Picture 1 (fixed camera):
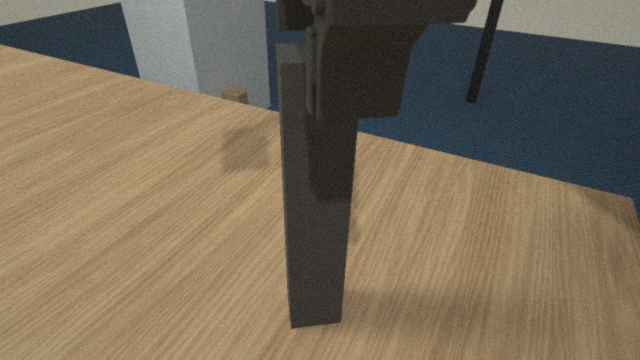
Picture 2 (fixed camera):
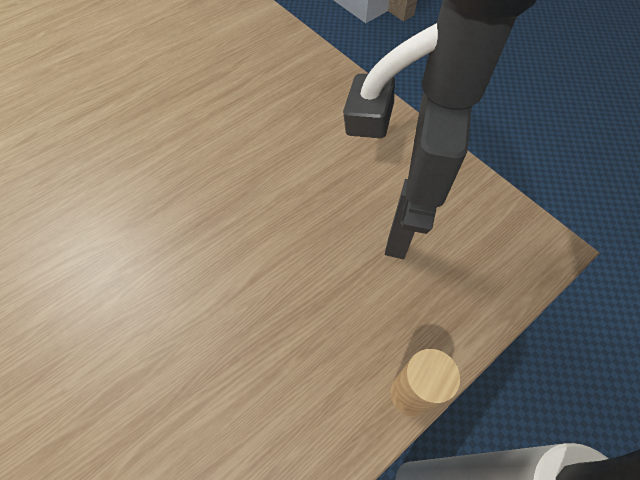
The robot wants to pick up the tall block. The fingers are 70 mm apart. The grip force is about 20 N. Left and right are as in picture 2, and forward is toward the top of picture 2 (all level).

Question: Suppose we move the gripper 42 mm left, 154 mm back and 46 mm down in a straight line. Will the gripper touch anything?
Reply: Yes.
